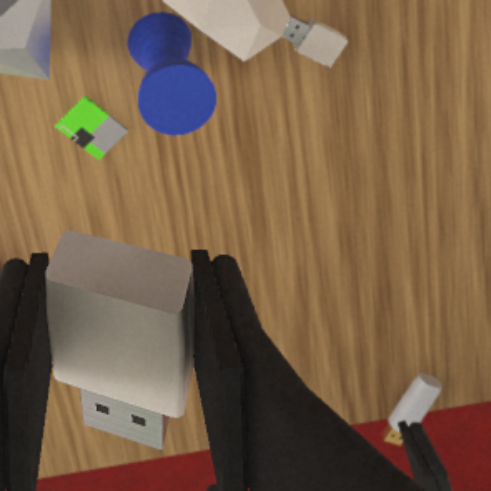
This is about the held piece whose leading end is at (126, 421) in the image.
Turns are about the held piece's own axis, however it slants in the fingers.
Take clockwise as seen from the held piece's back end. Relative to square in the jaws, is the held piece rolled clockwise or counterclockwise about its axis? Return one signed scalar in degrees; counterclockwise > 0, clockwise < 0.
-18
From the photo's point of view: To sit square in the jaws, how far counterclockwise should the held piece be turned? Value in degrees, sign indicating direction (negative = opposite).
18
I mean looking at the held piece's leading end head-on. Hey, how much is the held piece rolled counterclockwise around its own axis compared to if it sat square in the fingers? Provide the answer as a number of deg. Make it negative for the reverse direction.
18
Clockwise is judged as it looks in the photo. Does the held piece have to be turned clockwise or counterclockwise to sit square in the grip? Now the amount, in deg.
18 deg counterclockwise
